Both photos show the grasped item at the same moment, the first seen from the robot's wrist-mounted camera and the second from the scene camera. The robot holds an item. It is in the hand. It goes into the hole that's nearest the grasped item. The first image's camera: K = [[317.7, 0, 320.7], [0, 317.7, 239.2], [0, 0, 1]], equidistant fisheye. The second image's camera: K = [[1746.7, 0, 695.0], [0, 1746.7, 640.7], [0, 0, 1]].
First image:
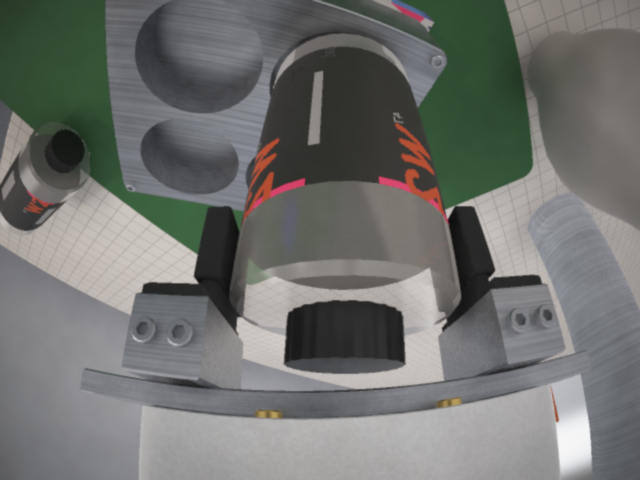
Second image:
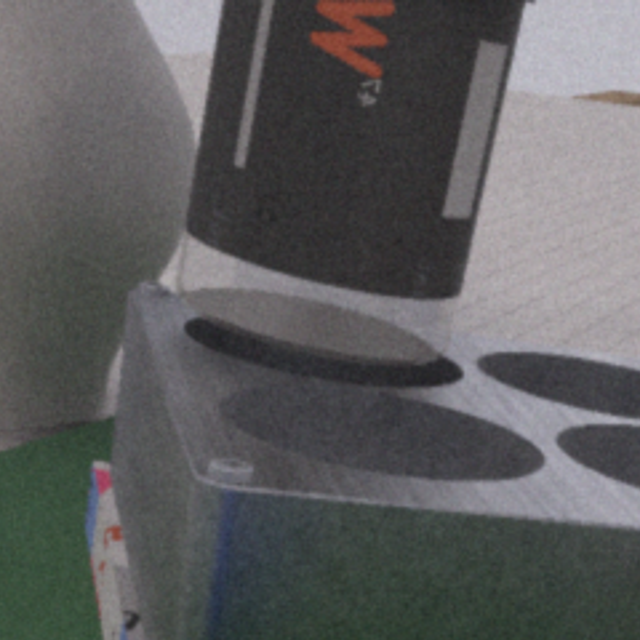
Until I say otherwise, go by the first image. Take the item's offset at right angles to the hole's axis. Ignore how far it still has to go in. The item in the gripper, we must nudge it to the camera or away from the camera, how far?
Away from the camera, 2.2 mm.
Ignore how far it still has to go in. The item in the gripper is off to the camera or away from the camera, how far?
To the camera, 2.2 mm.
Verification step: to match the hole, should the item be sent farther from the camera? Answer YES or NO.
YES
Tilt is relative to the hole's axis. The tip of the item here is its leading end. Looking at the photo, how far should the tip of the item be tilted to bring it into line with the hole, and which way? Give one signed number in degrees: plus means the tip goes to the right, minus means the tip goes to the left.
-3°
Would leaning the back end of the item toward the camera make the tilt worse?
No
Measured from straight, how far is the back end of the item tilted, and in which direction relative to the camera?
2°, away from the camera
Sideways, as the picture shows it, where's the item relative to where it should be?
Too far right
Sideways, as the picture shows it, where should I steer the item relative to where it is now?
Further left
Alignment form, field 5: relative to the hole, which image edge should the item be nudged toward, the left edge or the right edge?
Left edge
